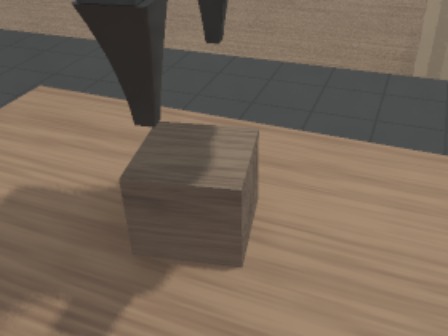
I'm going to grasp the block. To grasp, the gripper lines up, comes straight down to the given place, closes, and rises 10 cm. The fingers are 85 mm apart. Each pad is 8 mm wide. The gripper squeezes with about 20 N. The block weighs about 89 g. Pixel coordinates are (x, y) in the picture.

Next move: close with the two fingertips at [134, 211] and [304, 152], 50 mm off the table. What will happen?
The fingers miss it, and close on air.
